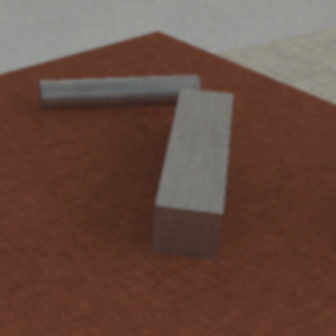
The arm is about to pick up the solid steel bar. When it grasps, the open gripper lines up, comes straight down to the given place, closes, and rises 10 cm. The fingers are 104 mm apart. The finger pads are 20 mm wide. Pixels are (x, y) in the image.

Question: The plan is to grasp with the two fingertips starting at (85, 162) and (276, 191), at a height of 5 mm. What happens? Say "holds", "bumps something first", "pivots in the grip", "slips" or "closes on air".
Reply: holds
